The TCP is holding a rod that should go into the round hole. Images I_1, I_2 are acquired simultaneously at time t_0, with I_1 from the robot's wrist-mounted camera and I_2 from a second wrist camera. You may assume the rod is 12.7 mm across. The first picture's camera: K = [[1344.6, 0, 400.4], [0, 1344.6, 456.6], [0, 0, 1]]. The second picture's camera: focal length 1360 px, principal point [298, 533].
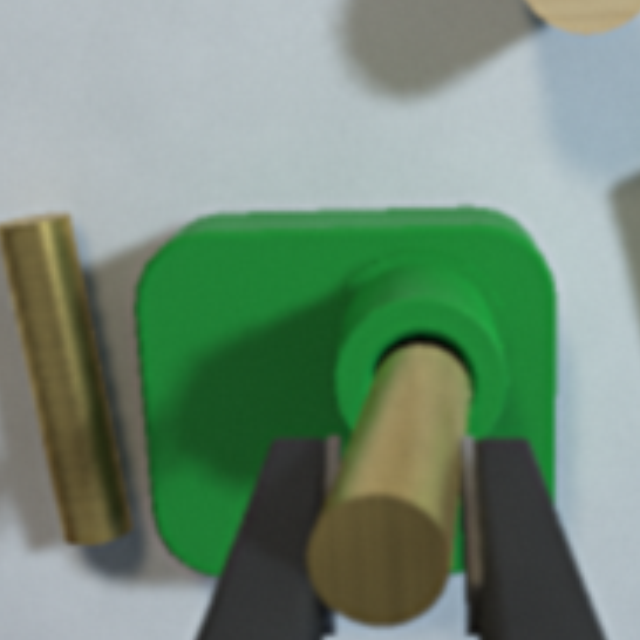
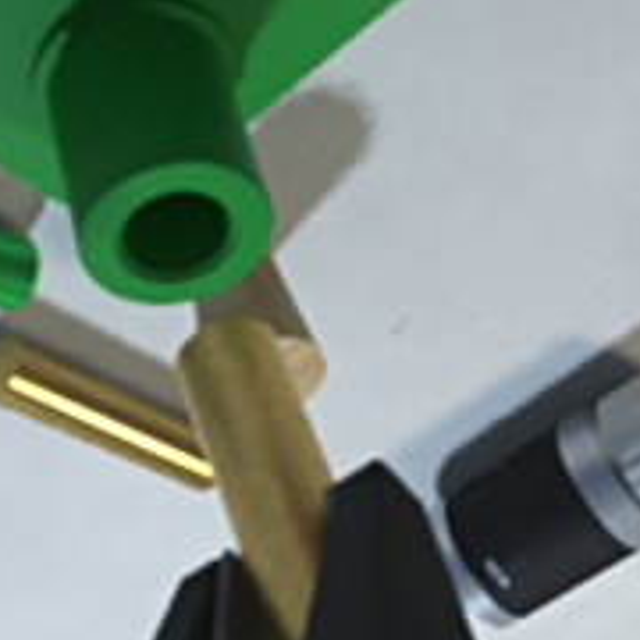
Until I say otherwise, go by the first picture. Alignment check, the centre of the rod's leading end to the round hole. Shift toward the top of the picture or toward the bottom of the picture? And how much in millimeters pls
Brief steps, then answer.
Tip at [421, 393], round hole at [420, 384]
Gap along the axis ≈ 17.3 mm
Pushed straight in, it lands at [419, 360]
Its miss has a component of 23.6 px toward the top of the picture
Scale that way ≈ 6.89 px/mm
Offset = 23.6 / 6.89 = 3.4 mm
=> 3.4 mm down
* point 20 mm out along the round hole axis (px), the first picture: [422, 425]
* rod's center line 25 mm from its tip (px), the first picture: [406, 452]
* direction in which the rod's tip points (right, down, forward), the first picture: [0.08, -0.30, 0.95]
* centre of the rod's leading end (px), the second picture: [226, 356]
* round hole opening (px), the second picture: [178, 238]
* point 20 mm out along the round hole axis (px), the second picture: [211, 362]
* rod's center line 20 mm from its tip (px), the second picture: [276, 486]
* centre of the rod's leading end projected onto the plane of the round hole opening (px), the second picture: [196, 250]
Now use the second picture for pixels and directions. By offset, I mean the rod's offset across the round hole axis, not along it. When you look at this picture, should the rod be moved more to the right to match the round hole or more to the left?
left
